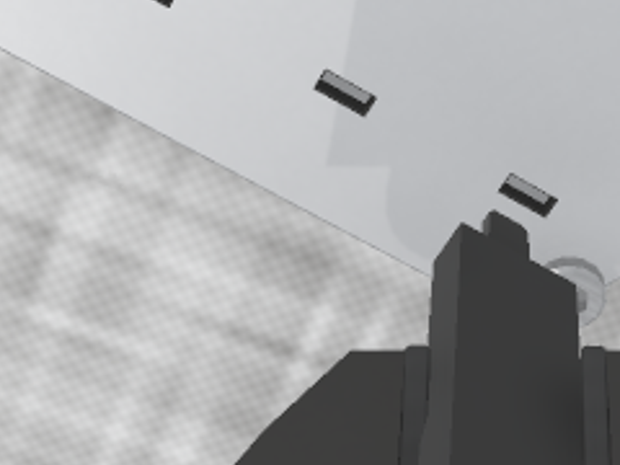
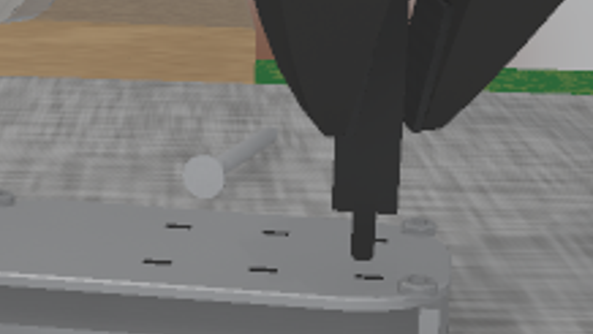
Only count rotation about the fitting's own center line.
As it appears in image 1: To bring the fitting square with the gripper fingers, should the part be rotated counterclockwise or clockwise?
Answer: counterclockwise
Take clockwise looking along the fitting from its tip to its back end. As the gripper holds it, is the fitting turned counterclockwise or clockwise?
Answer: counterclockwise
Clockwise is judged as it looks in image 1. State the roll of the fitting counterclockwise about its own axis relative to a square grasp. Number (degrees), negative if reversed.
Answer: -32
